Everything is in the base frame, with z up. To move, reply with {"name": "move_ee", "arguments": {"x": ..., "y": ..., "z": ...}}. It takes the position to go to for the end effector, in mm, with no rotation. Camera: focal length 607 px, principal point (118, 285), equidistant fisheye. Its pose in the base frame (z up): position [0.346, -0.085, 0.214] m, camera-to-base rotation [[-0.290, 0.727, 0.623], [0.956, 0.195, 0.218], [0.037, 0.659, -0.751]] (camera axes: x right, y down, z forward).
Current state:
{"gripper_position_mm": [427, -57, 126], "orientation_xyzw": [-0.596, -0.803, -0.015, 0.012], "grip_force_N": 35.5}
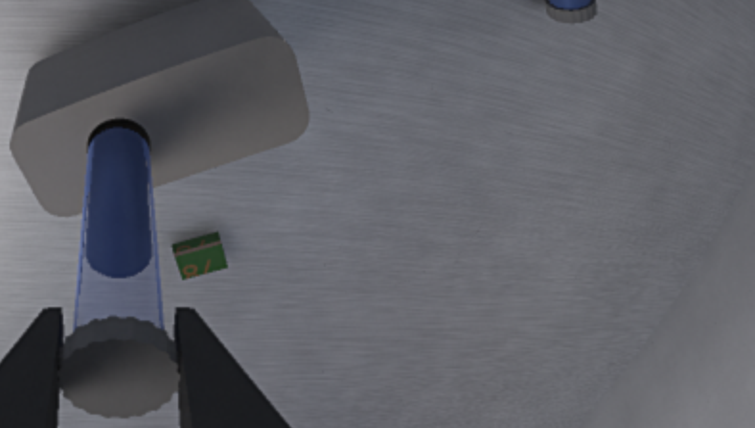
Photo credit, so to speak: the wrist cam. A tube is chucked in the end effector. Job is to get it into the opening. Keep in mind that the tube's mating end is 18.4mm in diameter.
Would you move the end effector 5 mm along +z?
{"name": "move_ee", "arguments": {"x": 427, "y": -57, "z": 131}}
